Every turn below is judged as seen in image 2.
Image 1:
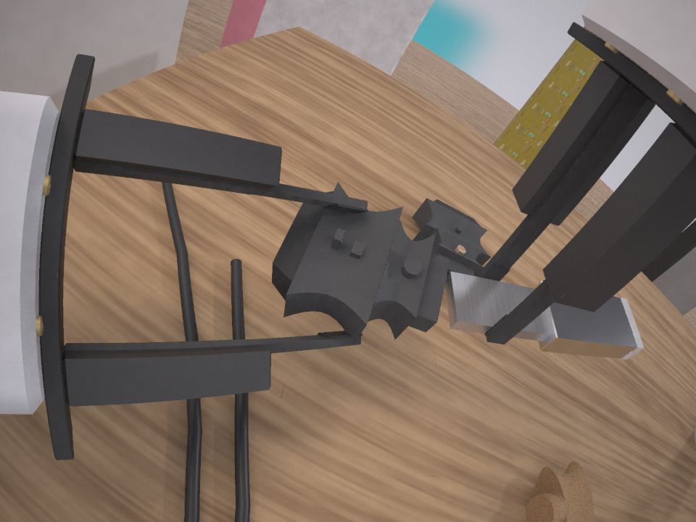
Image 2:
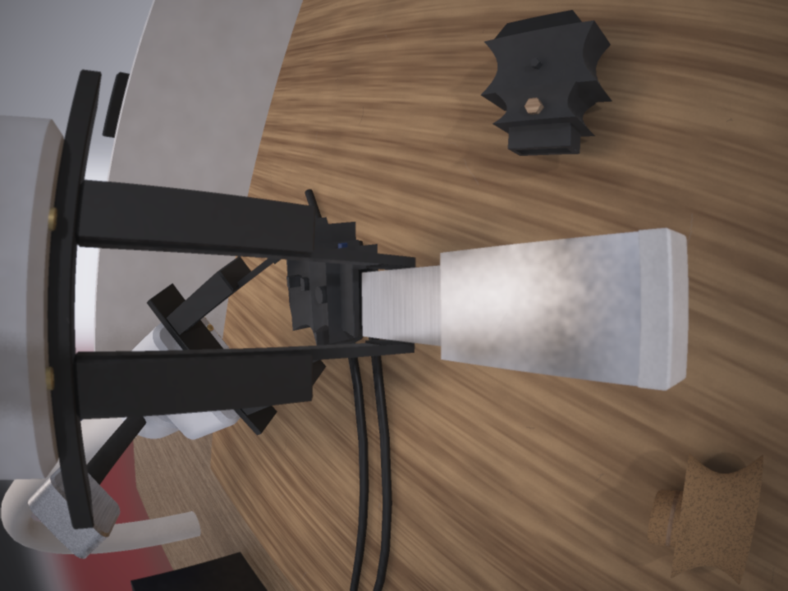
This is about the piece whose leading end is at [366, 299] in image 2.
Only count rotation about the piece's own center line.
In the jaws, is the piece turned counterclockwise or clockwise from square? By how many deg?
Clockwise, 30°
